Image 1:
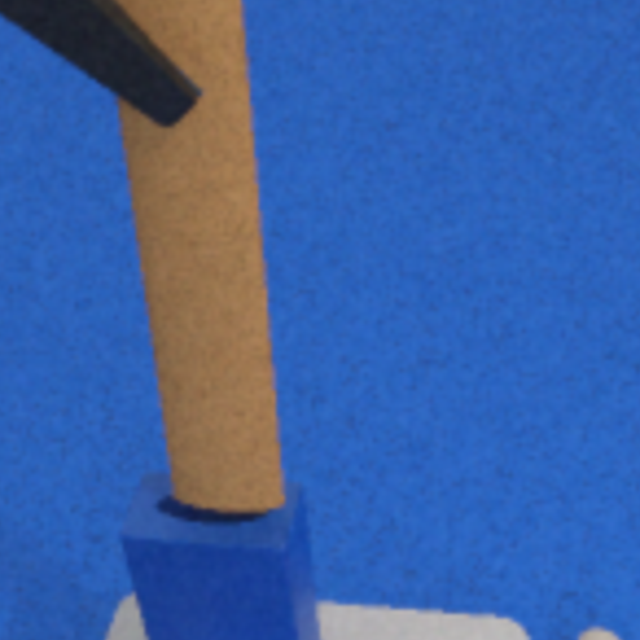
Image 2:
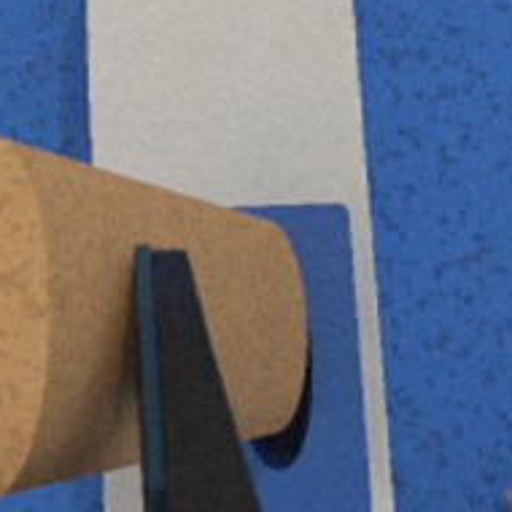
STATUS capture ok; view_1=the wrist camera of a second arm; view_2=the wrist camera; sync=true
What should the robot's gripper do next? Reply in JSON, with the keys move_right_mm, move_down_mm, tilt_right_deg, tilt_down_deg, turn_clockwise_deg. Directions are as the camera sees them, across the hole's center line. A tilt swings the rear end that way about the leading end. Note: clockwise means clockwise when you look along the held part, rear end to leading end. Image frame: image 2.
{"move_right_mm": 0.3, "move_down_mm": 4.7, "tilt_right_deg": 10, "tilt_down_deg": -1, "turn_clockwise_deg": -2}
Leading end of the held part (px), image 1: (228, 498)
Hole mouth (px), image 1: (212, 507)
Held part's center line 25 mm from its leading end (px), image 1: (218, 408)
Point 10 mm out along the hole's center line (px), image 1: (206, 477)
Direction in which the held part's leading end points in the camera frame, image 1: [0.02, 0.80, 0.61]
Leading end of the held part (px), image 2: (269, 324)
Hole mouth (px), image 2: (272, 360)
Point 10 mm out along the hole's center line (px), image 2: (271, 360)
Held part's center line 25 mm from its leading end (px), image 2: (233, 323)
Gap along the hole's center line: 3.5 mm
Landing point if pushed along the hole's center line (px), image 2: (269, 325)
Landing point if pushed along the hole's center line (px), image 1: (230, 508)
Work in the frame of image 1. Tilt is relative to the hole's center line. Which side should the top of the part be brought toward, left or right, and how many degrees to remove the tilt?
Left, 3°
